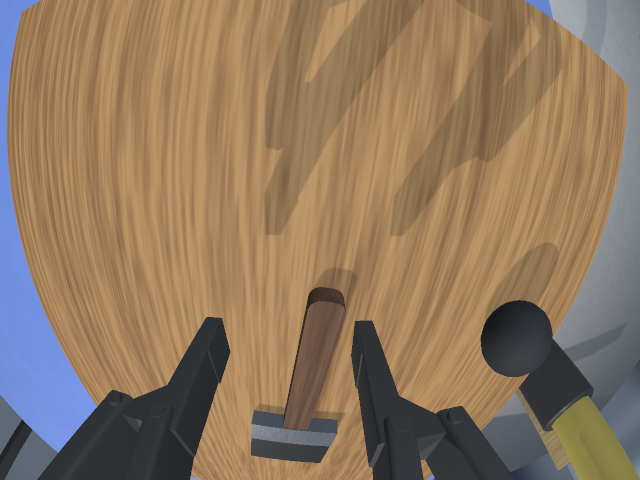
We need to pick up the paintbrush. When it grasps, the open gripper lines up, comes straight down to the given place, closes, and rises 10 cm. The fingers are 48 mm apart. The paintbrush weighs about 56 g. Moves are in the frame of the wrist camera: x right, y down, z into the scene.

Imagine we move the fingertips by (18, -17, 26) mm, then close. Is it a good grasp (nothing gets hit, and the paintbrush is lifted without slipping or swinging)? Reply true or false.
false

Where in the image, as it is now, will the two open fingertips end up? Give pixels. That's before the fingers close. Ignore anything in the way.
(279, 283) and (384, 282)

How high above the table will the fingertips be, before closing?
8 mm
